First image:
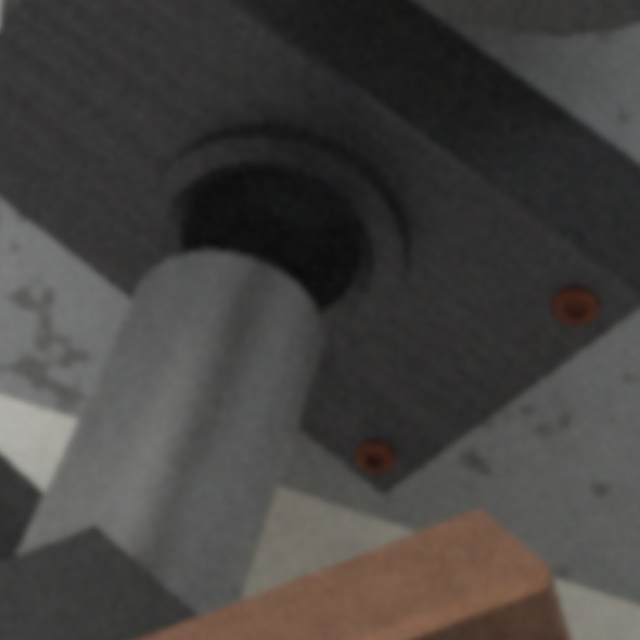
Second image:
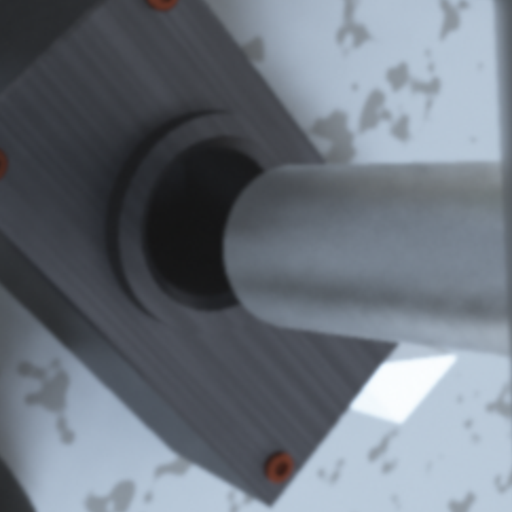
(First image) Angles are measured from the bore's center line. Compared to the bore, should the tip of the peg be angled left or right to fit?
Right.

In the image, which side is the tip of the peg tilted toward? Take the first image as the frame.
Left

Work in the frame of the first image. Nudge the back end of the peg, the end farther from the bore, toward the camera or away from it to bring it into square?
Toward the camera

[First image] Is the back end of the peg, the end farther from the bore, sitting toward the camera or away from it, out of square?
Away from it
